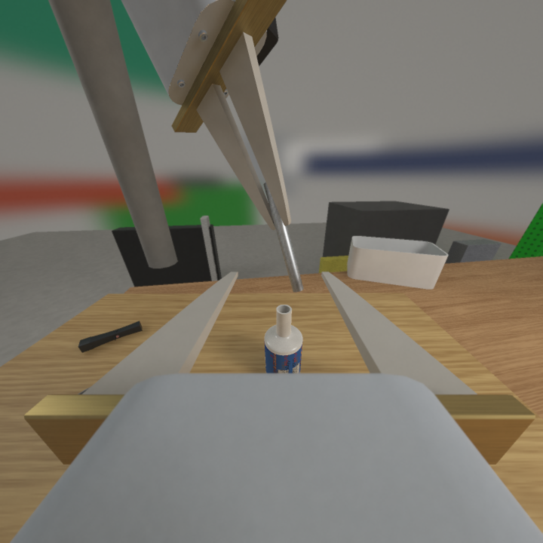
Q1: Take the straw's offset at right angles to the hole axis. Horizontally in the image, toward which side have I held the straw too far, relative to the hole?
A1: The right.
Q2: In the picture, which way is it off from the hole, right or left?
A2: right
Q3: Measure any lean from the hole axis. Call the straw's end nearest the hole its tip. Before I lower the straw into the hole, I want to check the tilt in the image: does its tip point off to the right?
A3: Yes
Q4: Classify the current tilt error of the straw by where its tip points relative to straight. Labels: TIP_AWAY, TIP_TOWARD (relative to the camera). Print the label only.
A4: TIP_TOWARD
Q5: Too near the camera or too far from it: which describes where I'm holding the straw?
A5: Too near the camera.
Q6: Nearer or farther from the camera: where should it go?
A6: farther
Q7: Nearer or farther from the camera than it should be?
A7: nearer
